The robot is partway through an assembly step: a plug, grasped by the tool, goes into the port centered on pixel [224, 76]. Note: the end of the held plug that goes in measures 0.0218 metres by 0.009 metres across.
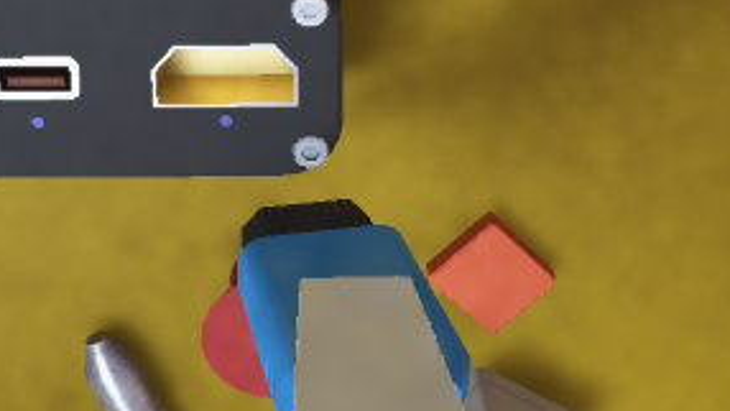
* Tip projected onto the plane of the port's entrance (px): [304, 219]

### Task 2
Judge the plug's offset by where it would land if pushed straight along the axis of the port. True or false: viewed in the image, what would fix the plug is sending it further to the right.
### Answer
False
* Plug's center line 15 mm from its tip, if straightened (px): [307, 272]

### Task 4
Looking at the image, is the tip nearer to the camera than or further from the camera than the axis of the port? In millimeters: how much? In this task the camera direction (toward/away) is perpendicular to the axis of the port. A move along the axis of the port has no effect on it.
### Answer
Further, 26.3 mm

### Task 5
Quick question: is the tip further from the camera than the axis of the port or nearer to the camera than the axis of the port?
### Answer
Further

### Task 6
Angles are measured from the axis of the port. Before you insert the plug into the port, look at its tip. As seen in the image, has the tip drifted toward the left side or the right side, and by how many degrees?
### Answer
The left side, 10 degrees

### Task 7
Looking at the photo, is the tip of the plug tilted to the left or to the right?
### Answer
To the left.

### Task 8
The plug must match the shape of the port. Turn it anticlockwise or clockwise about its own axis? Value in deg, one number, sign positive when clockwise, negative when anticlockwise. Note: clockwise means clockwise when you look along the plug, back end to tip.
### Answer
0

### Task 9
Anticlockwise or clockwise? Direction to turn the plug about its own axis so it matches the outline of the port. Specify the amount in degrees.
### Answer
0 degrees
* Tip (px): [305, 225]
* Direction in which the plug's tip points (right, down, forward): [-0.21, -0.32, 0.92]
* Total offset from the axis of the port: 29.5 mm
